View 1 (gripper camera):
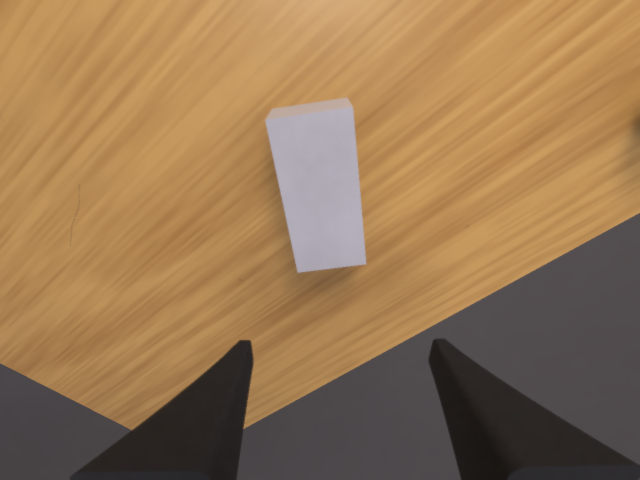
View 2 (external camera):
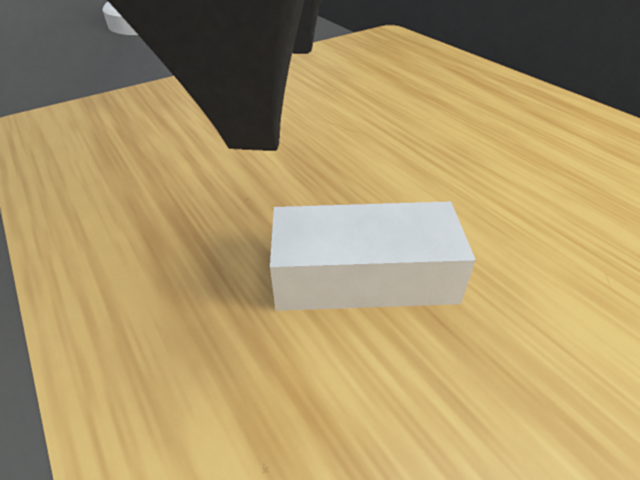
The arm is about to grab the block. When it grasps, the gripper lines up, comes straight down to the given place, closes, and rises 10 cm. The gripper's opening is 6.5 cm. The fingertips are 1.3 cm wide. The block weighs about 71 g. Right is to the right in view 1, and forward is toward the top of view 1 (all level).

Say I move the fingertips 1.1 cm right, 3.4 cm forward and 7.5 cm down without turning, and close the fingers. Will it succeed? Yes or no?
No

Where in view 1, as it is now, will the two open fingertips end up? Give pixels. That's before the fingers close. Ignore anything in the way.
(290, 186) and (418, 186)

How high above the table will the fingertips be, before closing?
1.4 cm

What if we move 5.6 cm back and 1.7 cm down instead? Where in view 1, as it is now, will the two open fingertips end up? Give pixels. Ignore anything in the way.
(269, 403) and (401, 402)

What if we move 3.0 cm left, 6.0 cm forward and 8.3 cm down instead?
(204, 129) and (338, 130)

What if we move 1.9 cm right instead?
(304, 350) and (481, 349)

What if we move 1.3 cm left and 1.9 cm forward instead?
(208, 312) and (402, 311)
